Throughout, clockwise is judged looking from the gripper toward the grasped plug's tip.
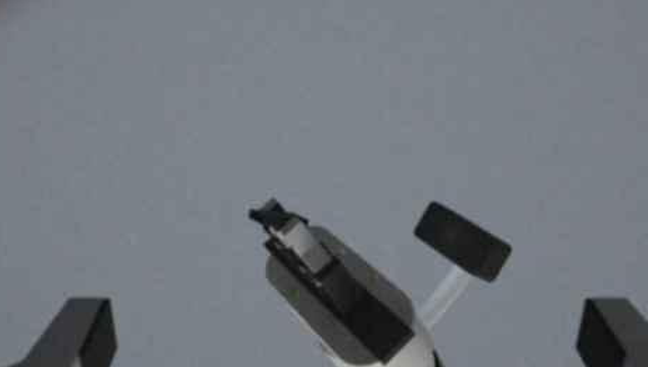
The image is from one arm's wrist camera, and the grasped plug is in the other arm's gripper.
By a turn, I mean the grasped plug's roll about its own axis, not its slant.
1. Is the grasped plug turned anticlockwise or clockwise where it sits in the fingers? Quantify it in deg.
Clockwise, 10.3°
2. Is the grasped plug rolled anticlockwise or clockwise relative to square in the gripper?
Clockwise
